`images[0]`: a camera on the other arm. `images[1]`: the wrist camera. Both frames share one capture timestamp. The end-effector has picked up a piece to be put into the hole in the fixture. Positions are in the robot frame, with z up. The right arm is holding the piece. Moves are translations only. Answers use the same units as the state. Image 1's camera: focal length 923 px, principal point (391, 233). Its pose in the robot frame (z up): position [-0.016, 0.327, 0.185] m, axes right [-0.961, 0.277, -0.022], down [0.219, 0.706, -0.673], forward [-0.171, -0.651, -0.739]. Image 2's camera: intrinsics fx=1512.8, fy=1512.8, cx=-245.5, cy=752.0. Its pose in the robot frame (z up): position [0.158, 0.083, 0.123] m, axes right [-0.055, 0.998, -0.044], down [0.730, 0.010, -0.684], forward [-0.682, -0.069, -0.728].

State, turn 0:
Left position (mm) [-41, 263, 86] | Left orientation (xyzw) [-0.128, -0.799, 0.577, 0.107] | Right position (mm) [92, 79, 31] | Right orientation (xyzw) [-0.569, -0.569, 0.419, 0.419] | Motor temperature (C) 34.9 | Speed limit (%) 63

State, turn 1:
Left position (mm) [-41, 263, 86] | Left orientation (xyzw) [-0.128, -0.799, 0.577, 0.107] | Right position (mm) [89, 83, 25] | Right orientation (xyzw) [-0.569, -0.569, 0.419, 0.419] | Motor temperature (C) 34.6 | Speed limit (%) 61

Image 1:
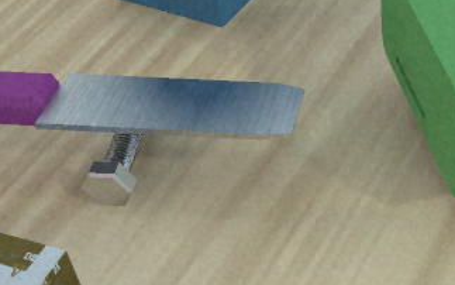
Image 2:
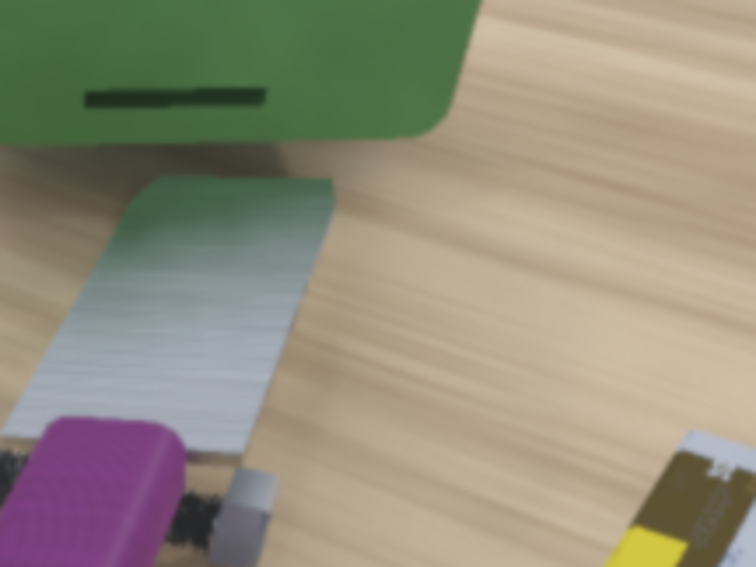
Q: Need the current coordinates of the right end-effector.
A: [89, 83, 25]
